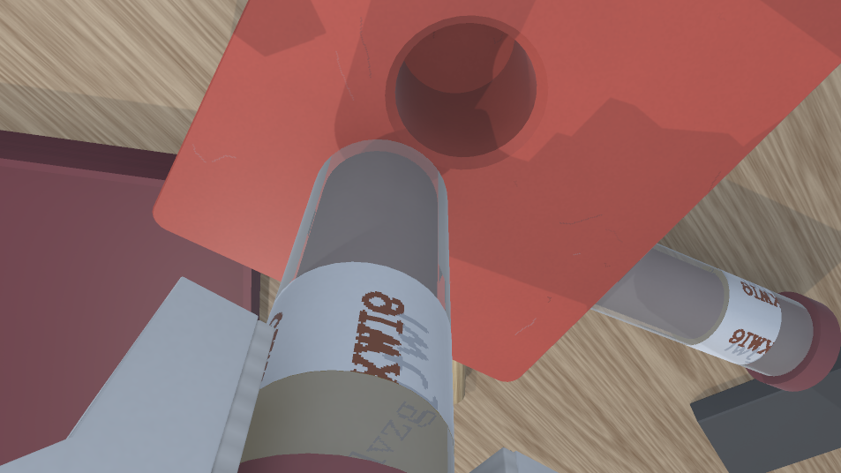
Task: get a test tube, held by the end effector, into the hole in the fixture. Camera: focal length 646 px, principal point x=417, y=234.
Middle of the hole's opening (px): x=466, y=98
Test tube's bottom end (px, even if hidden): x=380, y=198
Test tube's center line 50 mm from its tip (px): x=352, y=386
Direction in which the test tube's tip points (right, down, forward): [0.03, -0.54, 0.84]
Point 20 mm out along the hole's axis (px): x=473, y=145
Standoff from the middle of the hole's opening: 8.9 mm
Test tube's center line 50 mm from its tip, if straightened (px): x=362, y=395
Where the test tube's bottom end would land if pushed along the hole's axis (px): x=382, y=176
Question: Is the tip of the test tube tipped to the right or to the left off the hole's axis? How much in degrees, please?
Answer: Right, 1°
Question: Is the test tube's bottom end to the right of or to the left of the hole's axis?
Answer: Left
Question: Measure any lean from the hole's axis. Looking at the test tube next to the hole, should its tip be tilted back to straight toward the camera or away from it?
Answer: Its tip should be tilted back toward the camera.
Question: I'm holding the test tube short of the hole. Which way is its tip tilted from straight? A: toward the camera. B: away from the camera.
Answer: B
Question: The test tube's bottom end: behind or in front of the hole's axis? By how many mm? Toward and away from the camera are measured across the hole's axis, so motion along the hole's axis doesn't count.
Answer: Behind, 17.0 mm
